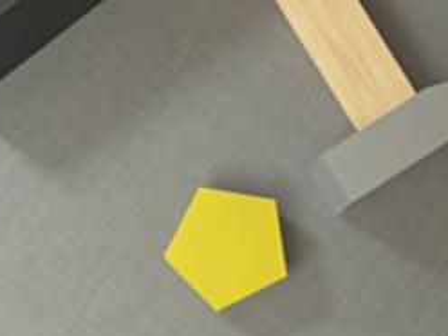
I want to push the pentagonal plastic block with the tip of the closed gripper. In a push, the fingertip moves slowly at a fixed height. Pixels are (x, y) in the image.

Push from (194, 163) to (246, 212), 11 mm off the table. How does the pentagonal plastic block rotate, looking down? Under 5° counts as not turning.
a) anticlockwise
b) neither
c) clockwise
c
